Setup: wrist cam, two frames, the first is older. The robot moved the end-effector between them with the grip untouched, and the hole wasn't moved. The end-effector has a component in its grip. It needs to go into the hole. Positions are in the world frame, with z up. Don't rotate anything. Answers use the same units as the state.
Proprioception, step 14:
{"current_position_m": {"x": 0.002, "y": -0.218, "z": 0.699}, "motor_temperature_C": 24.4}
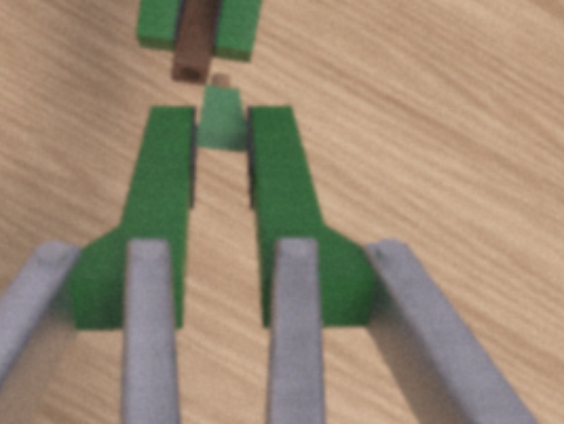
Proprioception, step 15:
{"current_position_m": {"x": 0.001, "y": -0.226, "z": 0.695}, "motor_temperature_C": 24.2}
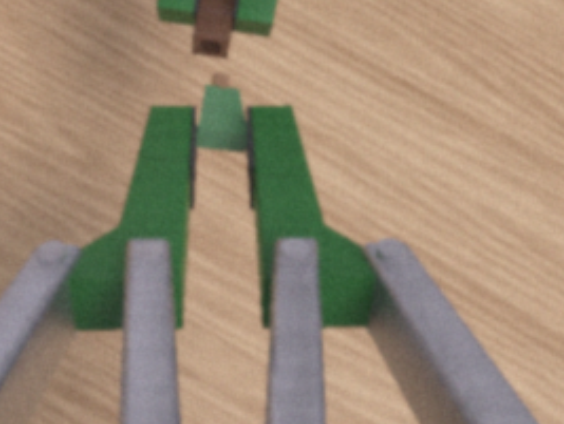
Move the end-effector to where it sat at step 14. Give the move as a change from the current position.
{"x": 0.001, "y": 0.008, "z": 0.004}
